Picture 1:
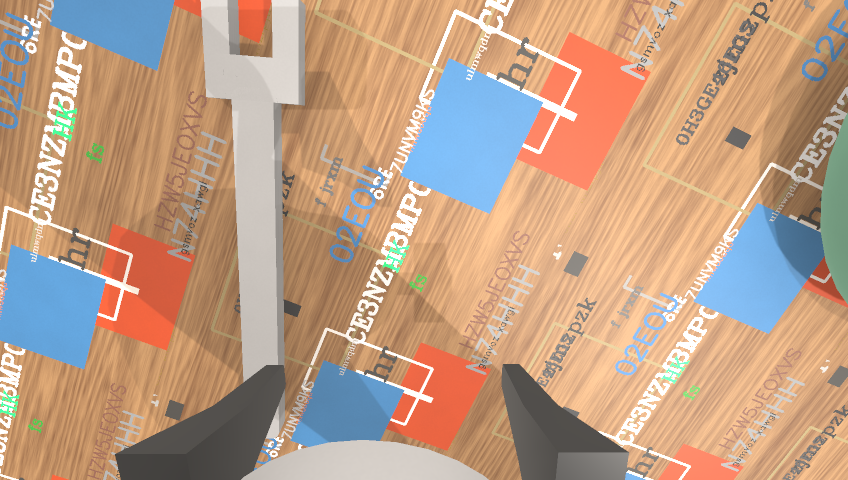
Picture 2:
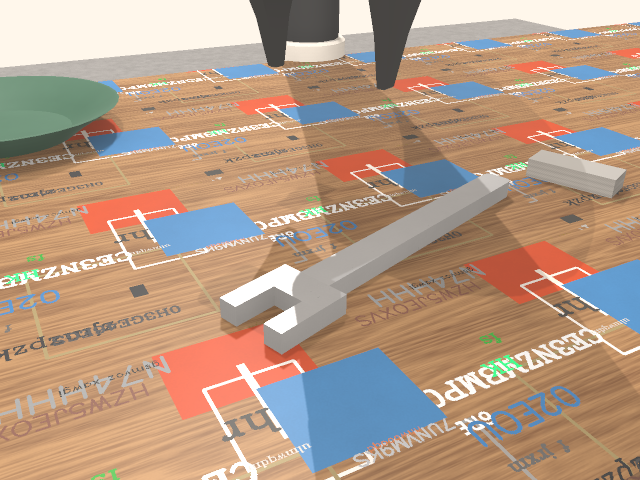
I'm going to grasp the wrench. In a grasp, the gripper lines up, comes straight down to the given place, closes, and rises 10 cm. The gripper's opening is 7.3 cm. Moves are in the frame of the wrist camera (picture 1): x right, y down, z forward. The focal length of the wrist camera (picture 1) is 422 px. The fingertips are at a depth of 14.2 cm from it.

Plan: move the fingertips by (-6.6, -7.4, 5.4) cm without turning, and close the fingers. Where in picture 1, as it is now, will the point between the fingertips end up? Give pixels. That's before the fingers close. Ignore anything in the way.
(259, 178)

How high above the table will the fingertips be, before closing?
0.6 cm

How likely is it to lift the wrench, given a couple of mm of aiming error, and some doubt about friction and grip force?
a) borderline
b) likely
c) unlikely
b

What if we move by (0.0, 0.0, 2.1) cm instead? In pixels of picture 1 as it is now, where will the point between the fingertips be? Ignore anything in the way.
(397, 357)
